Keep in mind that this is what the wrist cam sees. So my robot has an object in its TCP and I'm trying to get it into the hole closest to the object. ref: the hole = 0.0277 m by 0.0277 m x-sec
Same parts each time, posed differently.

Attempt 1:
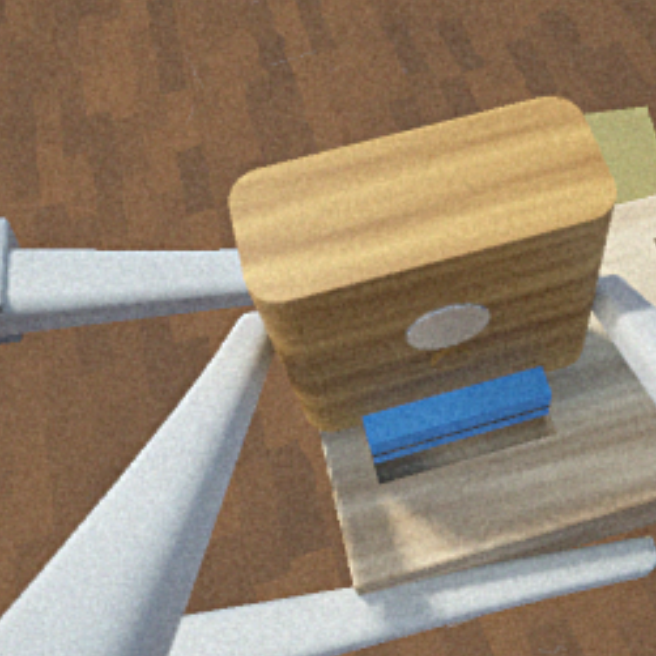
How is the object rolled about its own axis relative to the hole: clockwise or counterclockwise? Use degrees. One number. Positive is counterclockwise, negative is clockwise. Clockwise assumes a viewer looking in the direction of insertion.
0
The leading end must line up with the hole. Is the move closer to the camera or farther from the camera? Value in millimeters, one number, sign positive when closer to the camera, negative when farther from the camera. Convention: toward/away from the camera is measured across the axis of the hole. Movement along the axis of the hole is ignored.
0
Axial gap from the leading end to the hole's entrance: 6 mm

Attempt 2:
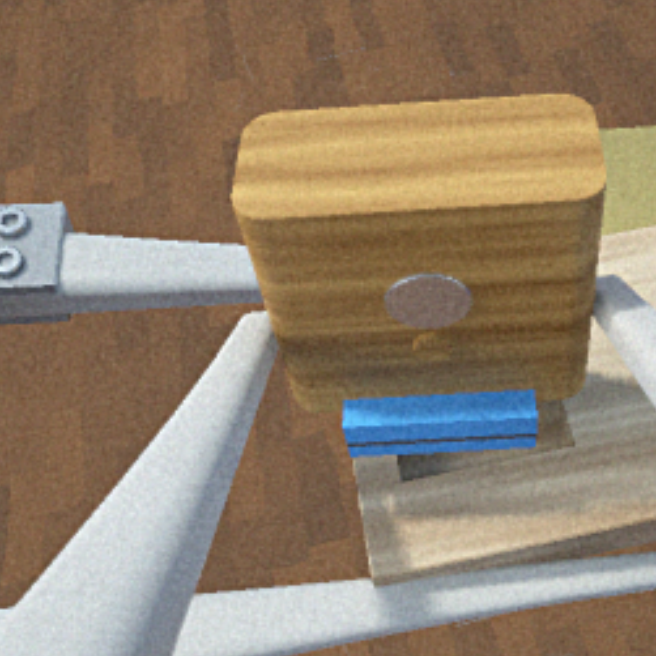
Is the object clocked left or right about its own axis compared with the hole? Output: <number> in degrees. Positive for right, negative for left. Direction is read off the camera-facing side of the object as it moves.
-9
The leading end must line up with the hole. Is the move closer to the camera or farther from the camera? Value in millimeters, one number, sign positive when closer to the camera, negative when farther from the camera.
-4
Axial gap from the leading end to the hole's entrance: 12 mm

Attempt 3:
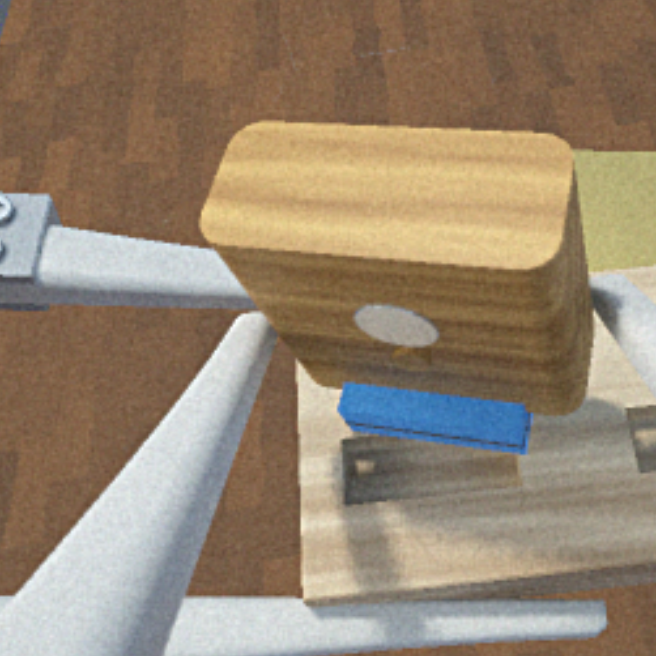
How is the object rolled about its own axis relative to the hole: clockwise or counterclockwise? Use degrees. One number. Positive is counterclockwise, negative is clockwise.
-18
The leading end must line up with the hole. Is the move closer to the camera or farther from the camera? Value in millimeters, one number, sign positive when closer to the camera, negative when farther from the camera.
2
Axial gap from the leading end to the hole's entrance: 13 mm

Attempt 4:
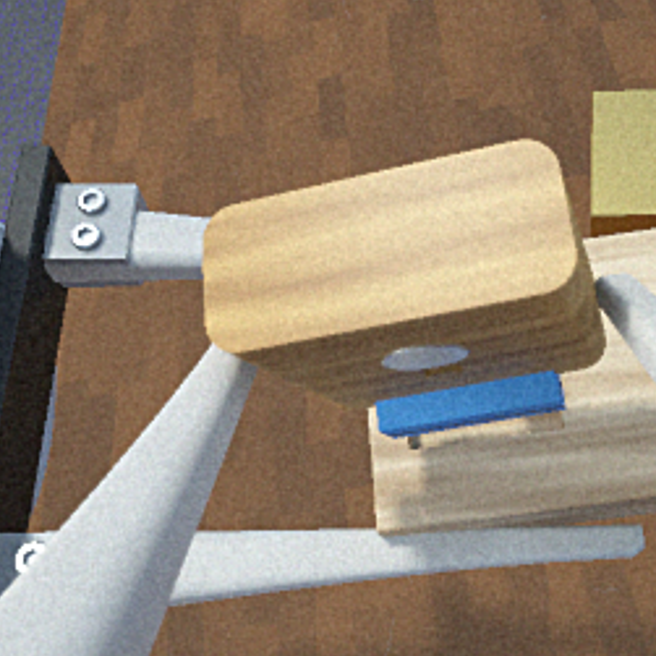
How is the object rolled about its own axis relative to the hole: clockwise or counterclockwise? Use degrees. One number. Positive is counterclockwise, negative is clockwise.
0
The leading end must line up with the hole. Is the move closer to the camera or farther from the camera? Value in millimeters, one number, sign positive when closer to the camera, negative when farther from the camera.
-6
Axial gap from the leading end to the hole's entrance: 29 mm

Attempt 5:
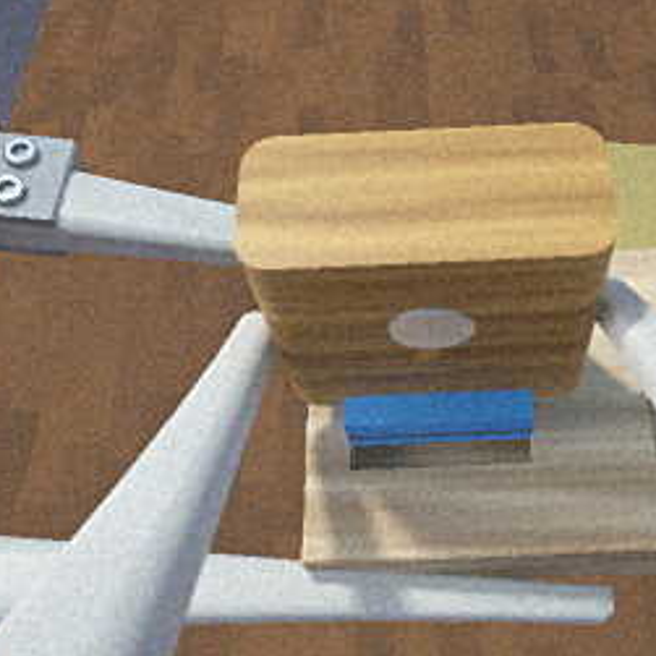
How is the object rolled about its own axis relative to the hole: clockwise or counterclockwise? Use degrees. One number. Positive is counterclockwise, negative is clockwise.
0
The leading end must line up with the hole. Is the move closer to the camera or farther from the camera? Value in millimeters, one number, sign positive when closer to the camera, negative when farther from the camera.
0
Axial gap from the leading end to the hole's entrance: 7 mm

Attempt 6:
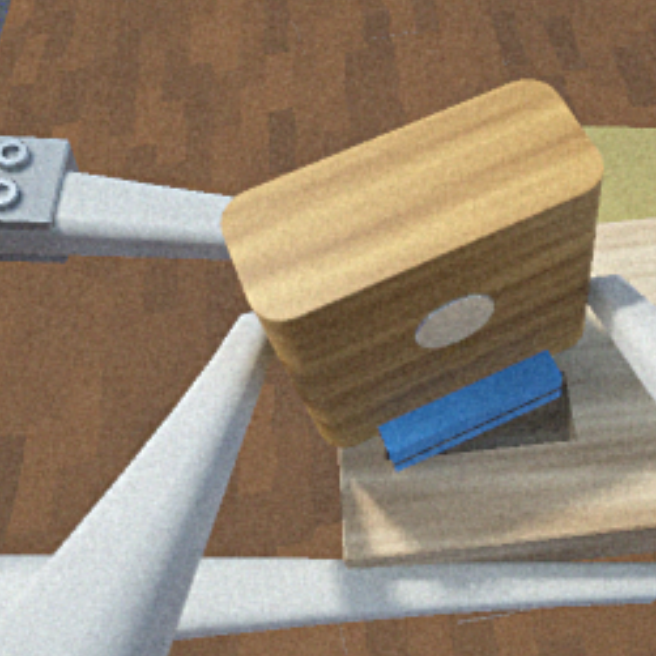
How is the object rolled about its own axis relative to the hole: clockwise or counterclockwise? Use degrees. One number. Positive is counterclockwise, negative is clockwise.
18
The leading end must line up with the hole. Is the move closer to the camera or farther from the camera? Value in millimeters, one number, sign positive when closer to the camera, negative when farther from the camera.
0
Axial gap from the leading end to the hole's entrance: 1 mm

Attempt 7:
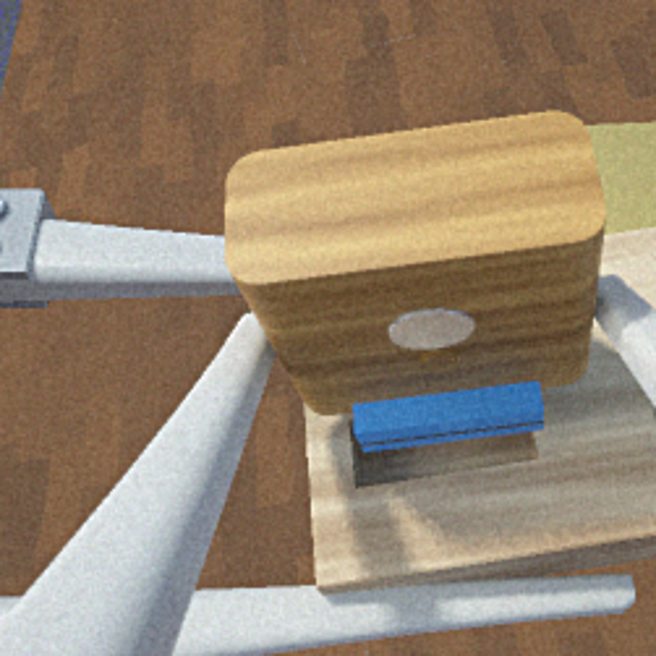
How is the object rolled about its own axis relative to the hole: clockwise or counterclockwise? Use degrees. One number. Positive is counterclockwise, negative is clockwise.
-2
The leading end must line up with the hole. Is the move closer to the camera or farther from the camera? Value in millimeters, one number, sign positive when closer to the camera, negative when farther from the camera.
1
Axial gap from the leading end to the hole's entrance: 6 mm
